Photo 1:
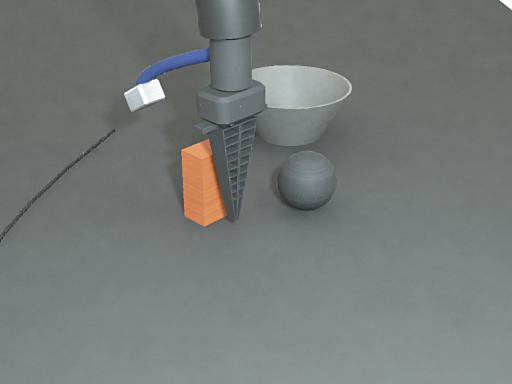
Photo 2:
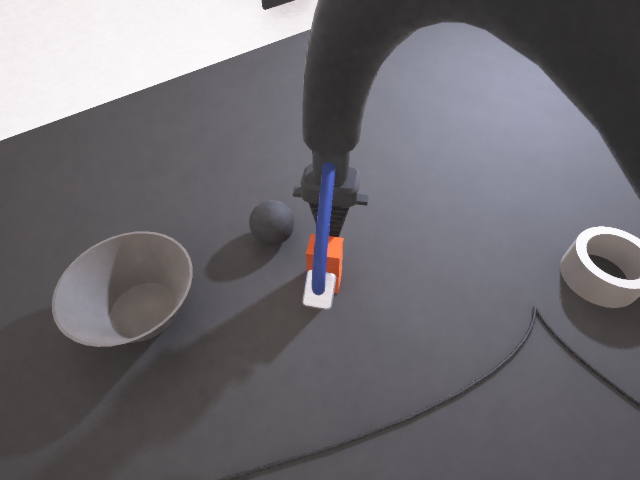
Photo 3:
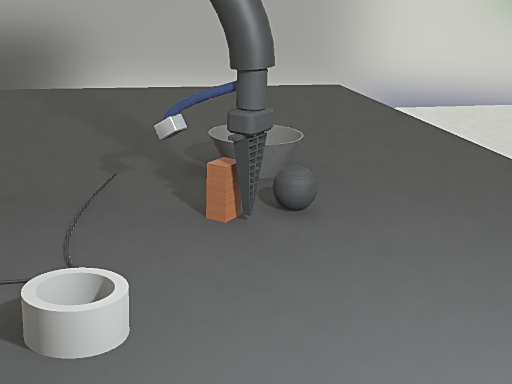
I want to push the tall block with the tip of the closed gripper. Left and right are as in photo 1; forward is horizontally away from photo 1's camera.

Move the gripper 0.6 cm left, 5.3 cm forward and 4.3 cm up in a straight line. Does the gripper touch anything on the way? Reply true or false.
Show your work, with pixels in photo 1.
Path of the gripper's tip: (233, 218) to (228, 161)
Height above the table: 1.1 cm to 5.4 cm
After 2.5 cm, a finger hits the tall block at (230, 147).
Answer: true
